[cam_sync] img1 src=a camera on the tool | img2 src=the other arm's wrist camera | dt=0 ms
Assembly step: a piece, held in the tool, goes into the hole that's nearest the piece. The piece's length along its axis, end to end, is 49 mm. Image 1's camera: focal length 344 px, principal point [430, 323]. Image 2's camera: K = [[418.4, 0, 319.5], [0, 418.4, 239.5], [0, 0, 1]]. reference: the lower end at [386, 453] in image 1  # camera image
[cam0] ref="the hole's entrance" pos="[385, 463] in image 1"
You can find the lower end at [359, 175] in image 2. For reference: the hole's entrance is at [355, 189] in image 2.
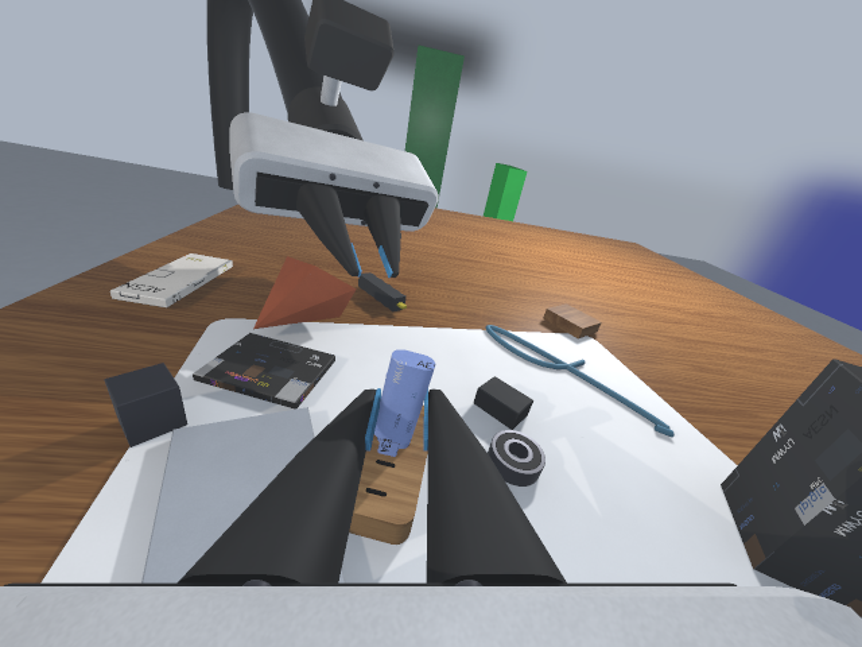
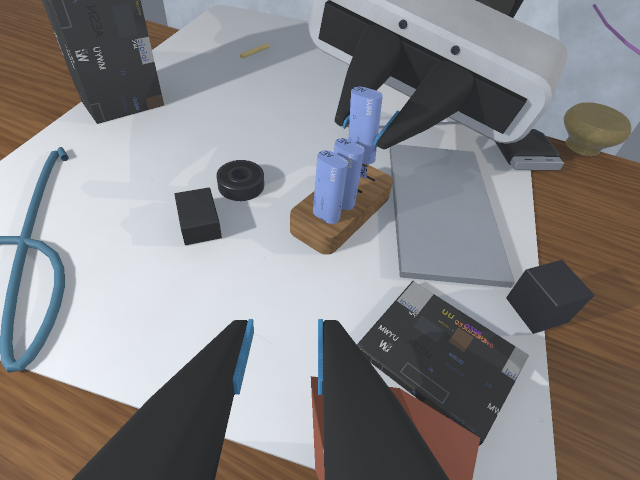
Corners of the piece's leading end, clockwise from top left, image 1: [378, 449], [396, 454], [395, 457], [377, 452]
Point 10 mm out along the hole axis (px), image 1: [388, 447]
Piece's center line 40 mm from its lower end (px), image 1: [407, 380]
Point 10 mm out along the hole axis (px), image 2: [358, 175]
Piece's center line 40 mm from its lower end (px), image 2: [365, 110]
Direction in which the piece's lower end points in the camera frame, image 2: [0.00, 0.70, 0.71]
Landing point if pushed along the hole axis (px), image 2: [357, 187]
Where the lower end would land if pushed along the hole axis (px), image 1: [384, 467]
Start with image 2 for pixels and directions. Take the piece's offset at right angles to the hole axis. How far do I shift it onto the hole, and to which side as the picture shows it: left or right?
1 mm to the left
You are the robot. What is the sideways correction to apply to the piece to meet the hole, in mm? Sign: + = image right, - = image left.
-1 mm
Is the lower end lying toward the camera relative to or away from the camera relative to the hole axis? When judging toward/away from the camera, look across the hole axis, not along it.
Away
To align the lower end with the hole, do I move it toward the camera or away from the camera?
Toward
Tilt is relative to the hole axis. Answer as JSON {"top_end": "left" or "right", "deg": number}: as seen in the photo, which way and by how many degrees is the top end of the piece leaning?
{"top_end": "left", "deg": 4.2}
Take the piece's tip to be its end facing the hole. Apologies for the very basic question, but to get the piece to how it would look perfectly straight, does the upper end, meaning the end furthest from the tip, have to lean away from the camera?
No
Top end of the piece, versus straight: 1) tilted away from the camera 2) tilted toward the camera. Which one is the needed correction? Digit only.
2
